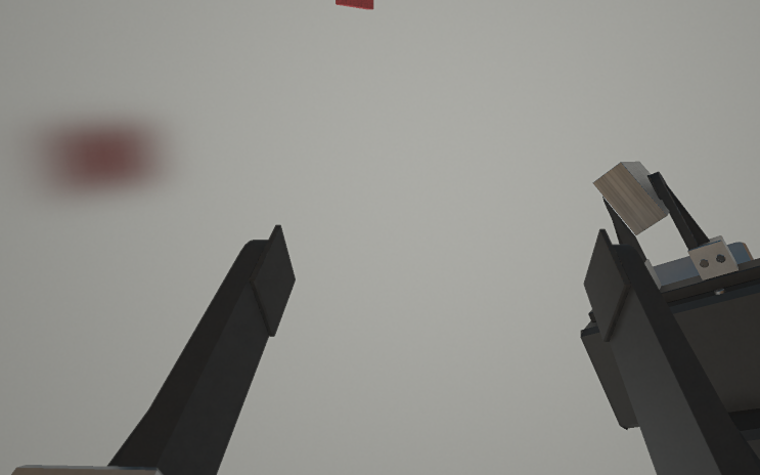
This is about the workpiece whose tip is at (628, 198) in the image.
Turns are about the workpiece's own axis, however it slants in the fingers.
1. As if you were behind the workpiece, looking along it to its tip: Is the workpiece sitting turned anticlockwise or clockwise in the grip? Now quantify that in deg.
Clockwise, 13°
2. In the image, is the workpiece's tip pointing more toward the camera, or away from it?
Toward
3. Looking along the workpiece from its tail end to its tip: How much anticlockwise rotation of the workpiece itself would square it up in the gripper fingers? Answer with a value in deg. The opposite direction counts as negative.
13
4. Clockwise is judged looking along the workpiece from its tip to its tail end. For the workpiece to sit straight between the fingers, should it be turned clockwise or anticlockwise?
Clockwise
